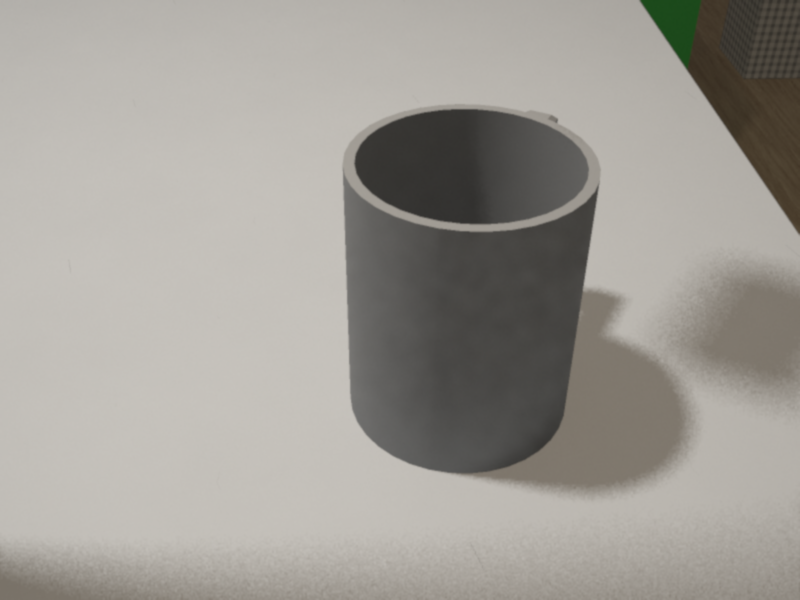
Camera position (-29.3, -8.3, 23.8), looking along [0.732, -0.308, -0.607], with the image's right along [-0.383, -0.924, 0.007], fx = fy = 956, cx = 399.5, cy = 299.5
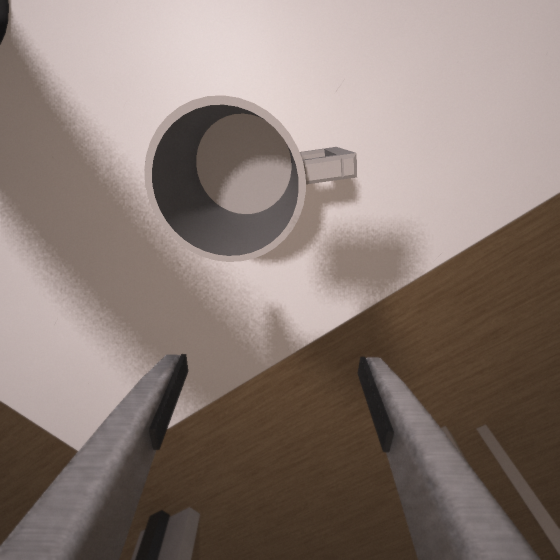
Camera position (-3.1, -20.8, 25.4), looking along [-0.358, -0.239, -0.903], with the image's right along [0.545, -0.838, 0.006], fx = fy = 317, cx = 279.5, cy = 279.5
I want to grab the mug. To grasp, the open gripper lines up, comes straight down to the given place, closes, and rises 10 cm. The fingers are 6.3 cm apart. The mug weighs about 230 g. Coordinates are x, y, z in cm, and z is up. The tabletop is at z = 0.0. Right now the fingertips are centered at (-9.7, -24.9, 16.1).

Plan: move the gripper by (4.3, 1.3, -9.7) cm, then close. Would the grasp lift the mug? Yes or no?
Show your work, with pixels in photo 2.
Open fingertips: (242, 193) and (349, 195)
Their height above the table: 6.4 cm
Way in: clear.
The fingers overlap it by 3.2 cm from their tips.
Width at the pads: 0.5 cm
Once gripped, the pads press on it about 5° from head-on.
Weight: about 230 g
Center of mass: (248, 172), 3.1 cm horizontally from the middle of where it's gripped
The pads can hold that.
Answer: Yes
